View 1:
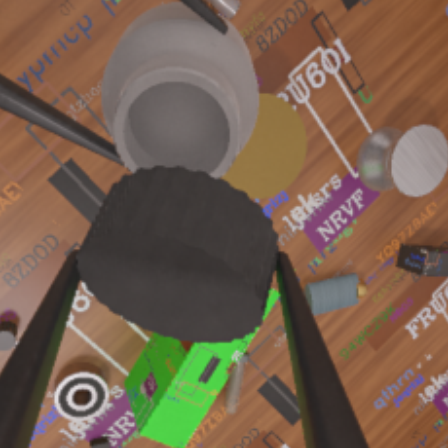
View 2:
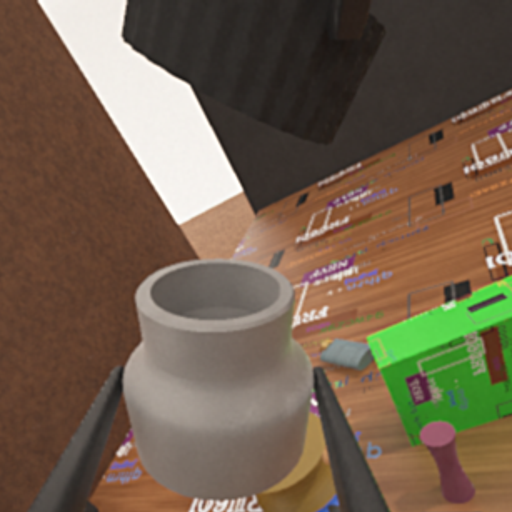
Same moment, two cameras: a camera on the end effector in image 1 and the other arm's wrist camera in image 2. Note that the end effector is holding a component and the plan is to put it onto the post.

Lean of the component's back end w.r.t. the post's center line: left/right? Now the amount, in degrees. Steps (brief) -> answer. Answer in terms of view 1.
Leading end at [190, 234]
10 mm back along its center line: [178, 267]
If it were straight, that would be at [189, 259]
The difference has a component of 10.2 px left
At about 4.42 px/mm, that's 10.2 / 4.42 = 2.3 mm
Its back end leans asin(2.3 / 10) = 13° that way, so its leading end points right
Answer: Left, 13°
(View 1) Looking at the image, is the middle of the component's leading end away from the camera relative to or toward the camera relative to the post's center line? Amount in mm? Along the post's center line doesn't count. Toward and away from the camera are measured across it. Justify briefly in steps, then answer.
View 1: leading end at [190, 234], post at [176, 136]
View 2: leading end at [233, 90], post at [215, 287]
Let g be the gap along the axis, d the offset away from view 1's camera, and s the offset to the right in view 1
s ≈ 5.5 mm
In view 1 it looks 21.8 mm out along the axis: 0.4 g + 0.92 d - 0.04 s = 21.8
In view 2 it looks 36.9 mm out along the axis: 0.91 g + 0.19 d + 0.38 s = 36.9
Solving: g = 36.6 mm, d = 8.0 mm
Answer: Away, 8.0 mm
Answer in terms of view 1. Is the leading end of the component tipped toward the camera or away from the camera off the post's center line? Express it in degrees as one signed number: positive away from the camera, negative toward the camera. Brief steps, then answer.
Leading end at [190, 234]
10 mm back along its center line: [178, 267]
If it were straight, that would be at [189, 259]
The difference has a component of 10.7 px away from the camera
At about 3.49 px/mm, that's 10.7 / 3.49 = 3.1 mm
Its back end leans asin(3.1 / 10) = 18° that way, so its leading end points toward the camera
Answer: -18
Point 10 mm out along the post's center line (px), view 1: [175, 151]
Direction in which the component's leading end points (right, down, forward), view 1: [0.26, -0.81, 0.52]
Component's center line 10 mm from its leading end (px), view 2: [254, 26]
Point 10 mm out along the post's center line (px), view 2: [214, 245]
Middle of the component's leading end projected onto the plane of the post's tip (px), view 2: [234, 272]
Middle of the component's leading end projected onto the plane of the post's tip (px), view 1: [193, 164]
